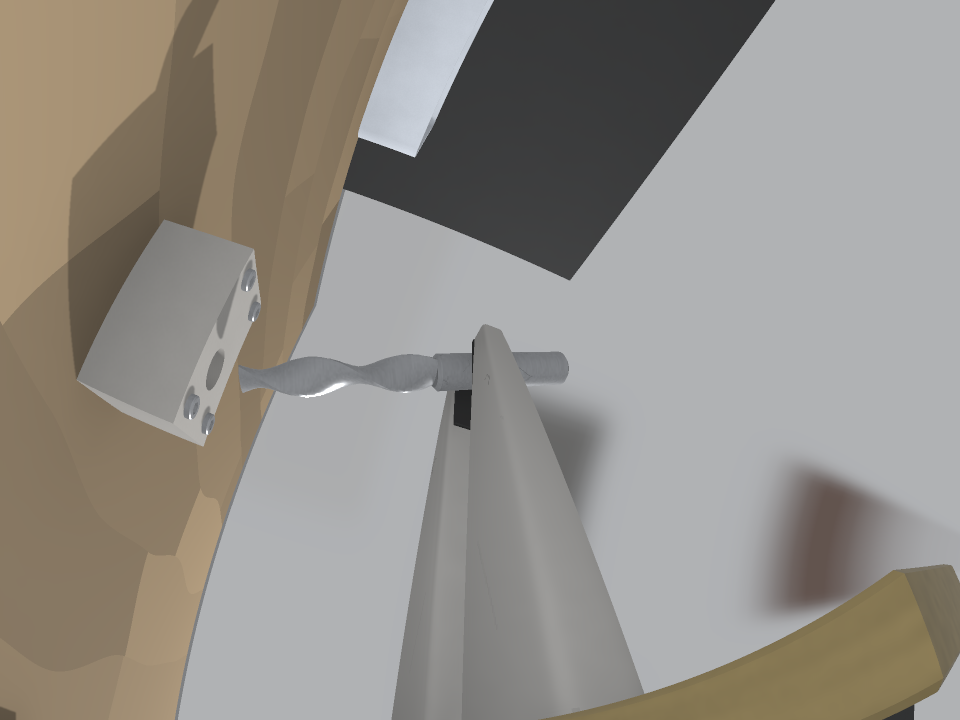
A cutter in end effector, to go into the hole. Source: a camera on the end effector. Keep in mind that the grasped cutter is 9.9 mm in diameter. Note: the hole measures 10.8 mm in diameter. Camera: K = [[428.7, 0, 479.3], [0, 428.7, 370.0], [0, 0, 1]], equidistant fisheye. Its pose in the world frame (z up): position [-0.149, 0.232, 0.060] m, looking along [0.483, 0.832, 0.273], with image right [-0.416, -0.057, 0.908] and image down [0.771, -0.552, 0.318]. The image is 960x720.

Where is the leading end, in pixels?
[241, 379]
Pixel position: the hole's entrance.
[215, 369]
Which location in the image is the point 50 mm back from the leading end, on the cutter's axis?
[437, 372]
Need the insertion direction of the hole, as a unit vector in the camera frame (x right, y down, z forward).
[-0.91, -0.32, -0.27]
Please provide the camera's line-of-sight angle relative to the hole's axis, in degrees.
72 degrees
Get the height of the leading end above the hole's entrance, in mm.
7 mm
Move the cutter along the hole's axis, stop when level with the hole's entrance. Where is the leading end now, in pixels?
[215, 369]
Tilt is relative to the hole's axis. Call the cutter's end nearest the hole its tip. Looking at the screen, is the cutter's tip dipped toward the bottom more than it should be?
Yes
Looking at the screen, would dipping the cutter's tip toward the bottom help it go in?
No
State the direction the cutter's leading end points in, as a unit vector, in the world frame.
[0.21, -0.30, -0.93]
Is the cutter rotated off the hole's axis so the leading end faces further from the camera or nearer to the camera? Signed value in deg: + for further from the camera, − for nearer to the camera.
-5
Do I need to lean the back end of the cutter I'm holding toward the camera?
Yes.
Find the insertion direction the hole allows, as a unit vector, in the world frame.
[0.00, 0.00, -1.00]
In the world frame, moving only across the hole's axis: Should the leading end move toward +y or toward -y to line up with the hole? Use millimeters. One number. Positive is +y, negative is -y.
0
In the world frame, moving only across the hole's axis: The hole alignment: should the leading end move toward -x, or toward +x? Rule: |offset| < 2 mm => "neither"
neither
